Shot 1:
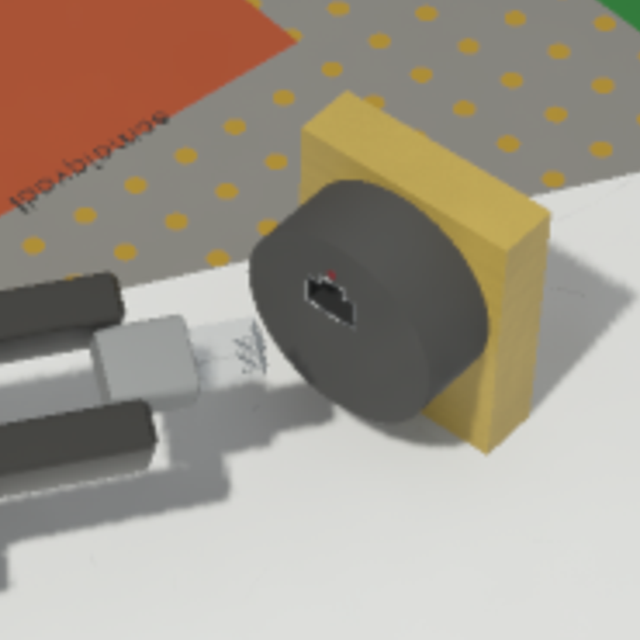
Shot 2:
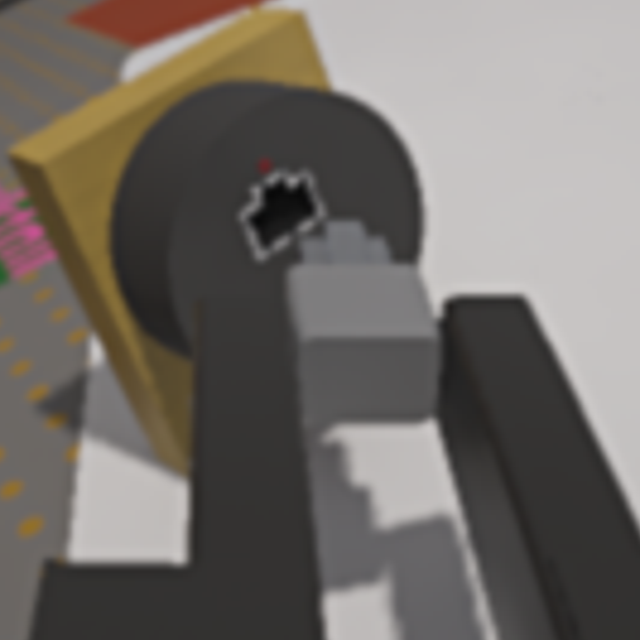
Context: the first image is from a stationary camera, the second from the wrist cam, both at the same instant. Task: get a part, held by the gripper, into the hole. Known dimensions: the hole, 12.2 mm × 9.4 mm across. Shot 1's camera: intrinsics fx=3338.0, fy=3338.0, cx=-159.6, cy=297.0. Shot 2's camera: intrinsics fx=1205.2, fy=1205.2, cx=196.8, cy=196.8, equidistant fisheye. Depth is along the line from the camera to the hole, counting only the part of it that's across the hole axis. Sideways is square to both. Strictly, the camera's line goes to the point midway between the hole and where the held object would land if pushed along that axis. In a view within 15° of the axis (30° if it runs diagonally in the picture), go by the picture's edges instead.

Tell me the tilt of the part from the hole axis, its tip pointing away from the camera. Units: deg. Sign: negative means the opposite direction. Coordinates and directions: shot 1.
-15

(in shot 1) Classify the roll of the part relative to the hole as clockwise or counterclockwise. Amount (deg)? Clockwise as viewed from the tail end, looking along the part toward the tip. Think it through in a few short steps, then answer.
Across its tip, its midline runs from [252, 321] to [266, 373]
Matched to the hole, that would run from [251, 327] to [267, 367]
So it's rolled about 22° clockwise
Final answer: clockwise, 22°

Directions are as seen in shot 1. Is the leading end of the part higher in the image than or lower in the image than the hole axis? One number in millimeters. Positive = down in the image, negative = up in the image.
-2.7

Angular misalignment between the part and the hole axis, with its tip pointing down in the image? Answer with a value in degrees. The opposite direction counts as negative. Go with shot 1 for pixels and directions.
30

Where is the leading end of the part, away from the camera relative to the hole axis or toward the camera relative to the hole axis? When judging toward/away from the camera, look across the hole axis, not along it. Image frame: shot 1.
away
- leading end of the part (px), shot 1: [259, 347]
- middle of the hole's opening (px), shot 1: [331, 302]
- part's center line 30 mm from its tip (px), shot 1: [117, 372]
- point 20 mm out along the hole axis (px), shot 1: [268, 357]
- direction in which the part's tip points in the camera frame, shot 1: [0.98, -0.17, 0.10]
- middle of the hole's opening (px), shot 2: [283, 214]
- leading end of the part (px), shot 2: [341, 258]
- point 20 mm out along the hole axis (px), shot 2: [365, 239]
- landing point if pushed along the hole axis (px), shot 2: [267, 233]
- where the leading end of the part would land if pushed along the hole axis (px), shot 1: [317, 297]

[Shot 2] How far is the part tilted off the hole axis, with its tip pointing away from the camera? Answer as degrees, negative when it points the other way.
26
